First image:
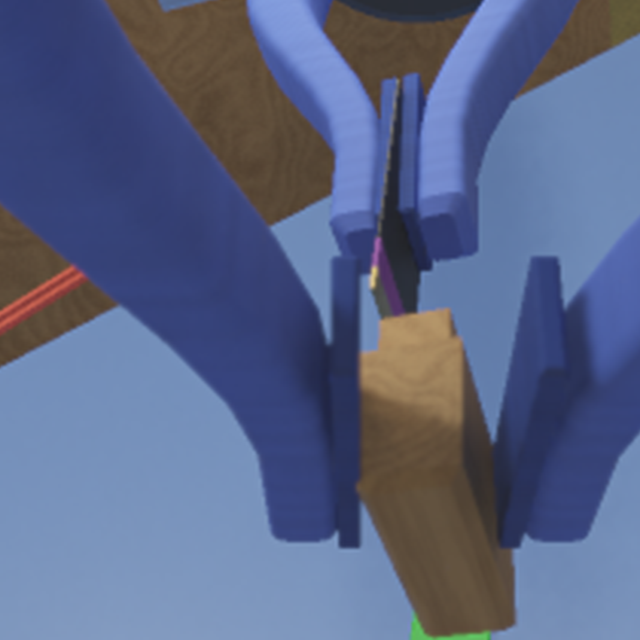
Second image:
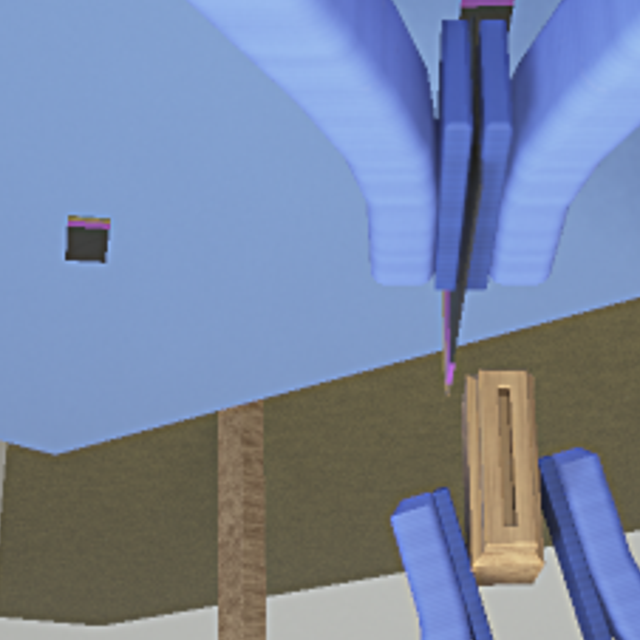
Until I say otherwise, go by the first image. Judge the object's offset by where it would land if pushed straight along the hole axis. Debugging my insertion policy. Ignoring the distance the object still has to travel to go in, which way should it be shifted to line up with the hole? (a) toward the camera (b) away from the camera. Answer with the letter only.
a
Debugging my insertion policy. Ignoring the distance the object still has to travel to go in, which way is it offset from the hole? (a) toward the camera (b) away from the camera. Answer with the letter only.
b
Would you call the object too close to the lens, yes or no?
No
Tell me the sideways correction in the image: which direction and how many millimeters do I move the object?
Right, 6.5 mm
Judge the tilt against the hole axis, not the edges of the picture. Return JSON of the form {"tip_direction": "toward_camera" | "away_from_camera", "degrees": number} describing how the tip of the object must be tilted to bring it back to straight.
{"tip_direction": "away_from_camera", "degrees": 2}
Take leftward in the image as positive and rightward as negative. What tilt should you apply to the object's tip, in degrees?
-2°
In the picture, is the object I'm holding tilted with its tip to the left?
Yes
